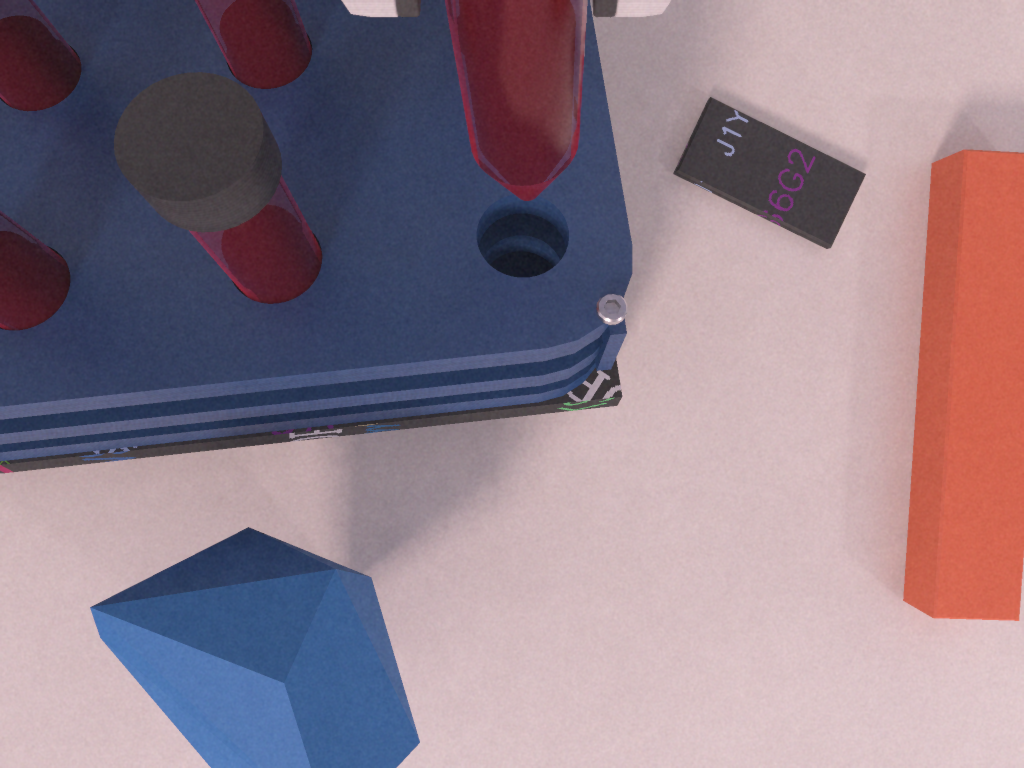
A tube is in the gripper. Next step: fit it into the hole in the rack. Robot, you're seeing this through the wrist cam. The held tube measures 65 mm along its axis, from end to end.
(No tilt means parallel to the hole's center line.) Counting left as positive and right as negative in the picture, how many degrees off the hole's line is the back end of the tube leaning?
3°

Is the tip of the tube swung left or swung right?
It's swung right.

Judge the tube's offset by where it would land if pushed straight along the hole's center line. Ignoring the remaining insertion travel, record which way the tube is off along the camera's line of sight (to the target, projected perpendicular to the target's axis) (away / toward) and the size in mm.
Away, 2 mm

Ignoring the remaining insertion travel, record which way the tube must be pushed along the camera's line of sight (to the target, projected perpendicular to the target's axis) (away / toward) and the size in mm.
Toward, 2 mm
